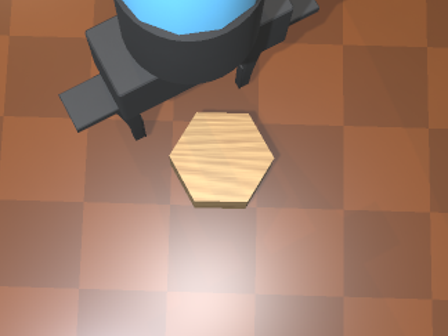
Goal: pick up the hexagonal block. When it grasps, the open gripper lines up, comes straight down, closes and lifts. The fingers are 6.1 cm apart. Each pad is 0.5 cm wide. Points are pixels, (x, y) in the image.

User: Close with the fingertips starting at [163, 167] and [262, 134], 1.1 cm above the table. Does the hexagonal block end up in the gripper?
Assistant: Yes.
